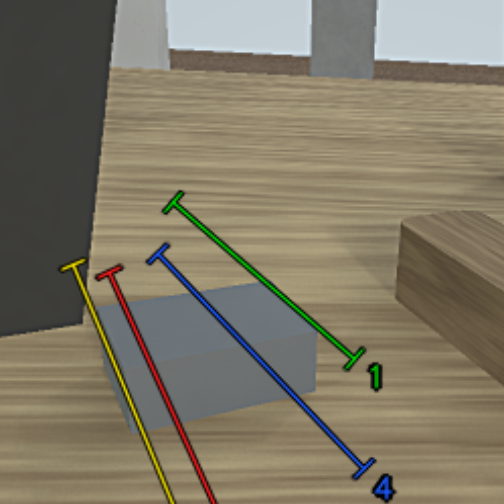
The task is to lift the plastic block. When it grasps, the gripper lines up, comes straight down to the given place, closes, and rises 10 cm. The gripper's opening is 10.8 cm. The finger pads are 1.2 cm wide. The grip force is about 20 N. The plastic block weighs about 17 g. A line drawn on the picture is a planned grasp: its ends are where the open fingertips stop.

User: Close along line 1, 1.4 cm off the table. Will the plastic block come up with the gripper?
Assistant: No.
